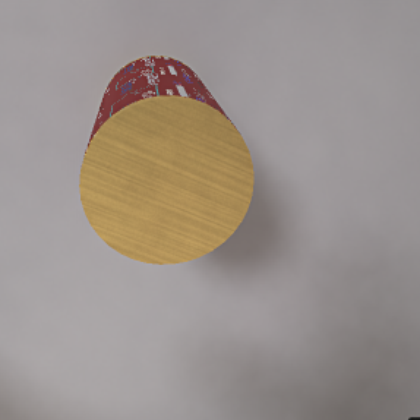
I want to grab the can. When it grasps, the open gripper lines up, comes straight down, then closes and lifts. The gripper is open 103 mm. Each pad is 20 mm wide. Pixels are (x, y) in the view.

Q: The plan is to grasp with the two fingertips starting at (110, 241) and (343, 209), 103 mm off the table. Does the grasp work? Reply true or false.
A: false
